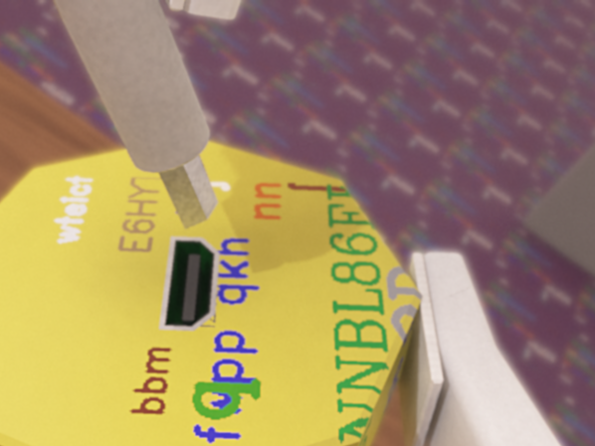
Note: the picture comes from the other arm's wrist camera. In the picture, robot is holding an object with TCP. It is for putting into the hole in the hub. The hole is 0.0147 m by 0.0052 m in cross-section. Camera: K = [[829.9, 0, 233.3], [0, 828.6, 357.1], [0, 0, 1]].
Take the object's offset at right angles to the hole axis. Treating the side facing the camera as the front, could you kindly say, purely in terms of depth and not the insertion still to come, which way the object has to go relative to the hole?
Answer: Toward the front

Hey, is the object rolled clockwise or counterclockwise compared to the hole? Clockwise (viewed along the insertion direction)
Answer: Counterclockwise

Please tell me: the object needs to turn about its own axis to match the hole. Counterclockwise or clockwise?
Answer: Clockwise

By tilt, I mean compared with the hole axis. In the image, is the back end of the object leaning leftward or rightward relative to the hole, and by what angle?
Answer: Leftward, 17.8°

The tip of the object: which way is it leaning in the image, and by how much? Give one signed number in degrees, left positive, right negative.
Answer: -17.8°

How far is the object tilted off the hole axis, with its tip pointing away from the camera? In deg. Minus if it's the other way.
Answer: -1.3

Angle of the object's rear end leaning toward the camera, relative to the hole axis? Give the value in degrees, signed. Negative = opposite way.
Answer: -1.3
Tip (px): [191, 187]
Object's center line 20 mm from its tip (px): [123, 32]
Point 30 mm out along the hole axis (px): [182, 59]
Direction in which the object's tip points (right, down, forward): [0.30, 0.61, 0.74]
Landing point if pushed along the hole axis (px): [193, 256]
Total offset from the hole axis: 4.5 mm
